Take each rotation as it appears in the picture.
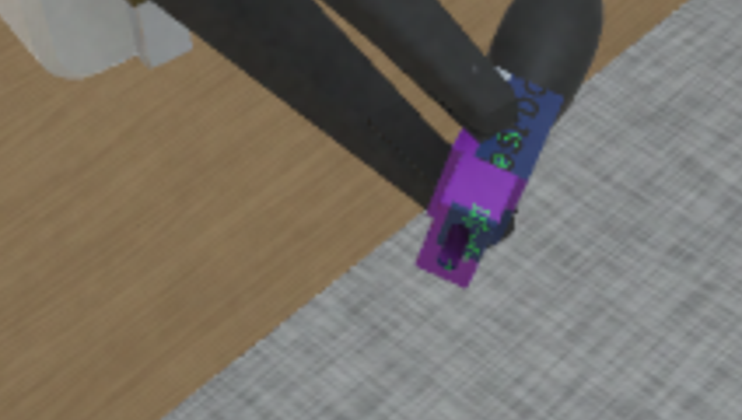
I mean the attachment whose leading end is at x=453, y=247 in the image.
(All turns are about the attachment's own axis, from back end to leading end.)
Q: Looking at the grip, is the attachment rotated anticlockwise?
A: No
